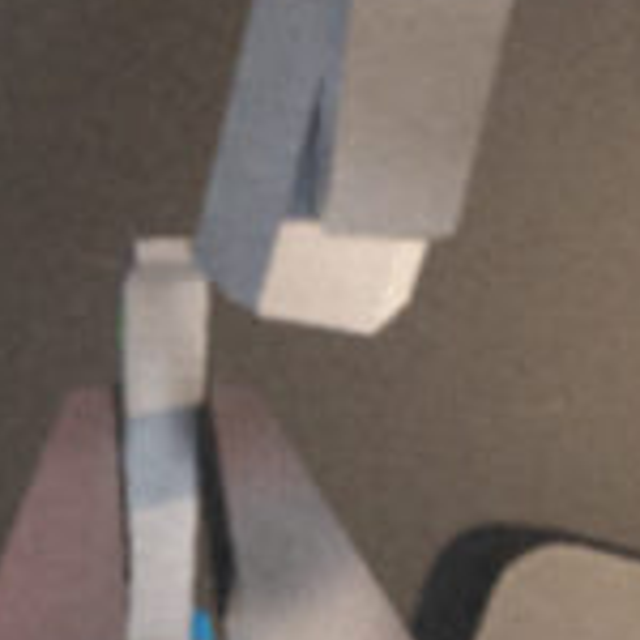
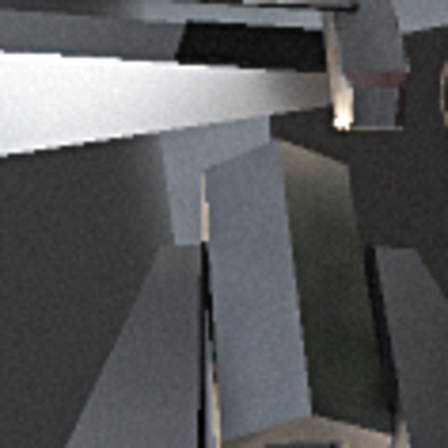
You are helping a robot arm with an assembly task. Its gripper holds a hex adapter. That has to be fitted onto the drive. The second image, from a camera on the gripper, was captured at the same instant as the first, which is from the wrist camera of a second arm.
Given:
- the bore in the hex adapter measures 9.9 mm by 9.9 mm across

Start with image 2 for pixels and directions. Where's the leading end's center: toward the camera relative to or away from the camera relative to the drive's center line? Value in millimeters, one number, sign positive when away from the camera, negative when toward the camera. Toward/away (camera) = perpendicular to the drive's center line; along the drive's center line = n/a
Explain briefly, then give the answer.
Image 2: leading end at [272, 192], drive at [374, 107]
Image 1: leading end at [298, 285], drive at [163, 251]
Let g be the gap along the axis, d the offset away from image 2's camera, and s the offset to the right in image 2
s ≈ -15.4 mm
In image 2 it looks 8.9 mm out along the axis: 0.58 g + 0.81 d + 0.07 s = 8.9
In image 1 it looks -3.2 mm out along the axis: 0.91 g + 0.1 d + 0.41 s = -3.2
Solving: g = 2.2 mm, d = 10.7 mm
Final answer: +10.7

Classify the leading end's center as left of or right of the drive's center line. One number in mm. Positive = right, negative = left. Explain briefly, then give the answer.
Leading end at [272, 192], drive at [374, 107]
Gap along the axis ≈ 2.2 mm
Pushed straight on, it lands at [271, 183]
Its miss has a component of 110.4 px left
Scale that way ≈ 7.16 px/mm
Offset = 110.4 / 7.16 = 15.4 mm
Final answer: -15.4

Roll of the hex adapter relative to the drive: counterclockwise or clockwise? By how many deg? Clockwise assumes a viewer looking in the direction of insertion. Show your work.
Across its leading end, its midline runs from [203, 194] to [341, 190]
Matched to the drive, that would run from [203, 196] to [342, 189]
So it's rolled about 2° clockwise
Final answer: 2 deg clockwise

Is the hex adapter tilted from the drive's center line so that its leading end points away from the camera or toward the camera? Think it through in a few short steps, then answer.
Leading end at [272, 192]
30 mm back along its center line: [293, 374]
If it were straight, that would be at [282, 347]
The difference has a component of 31.8 px away from the camera
At about 5.49 px/mm, that's 31.8 / 5.49 = 5.8 mm
Its tail end leans asin(5.8 / 30) = 11° that way, so its leading end points toward the camera
Final answer: Toward

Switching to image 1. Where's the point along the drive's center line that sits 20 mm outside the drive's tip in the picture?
[168, 80]

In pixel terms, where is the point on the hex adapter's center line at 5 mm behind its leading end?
[311, 240]

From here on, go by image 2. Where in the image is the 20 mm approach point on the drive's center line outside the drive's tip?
[391, 201]

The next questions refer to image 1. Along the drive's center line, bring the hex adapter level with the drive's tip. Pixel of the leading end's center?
[296, 304]
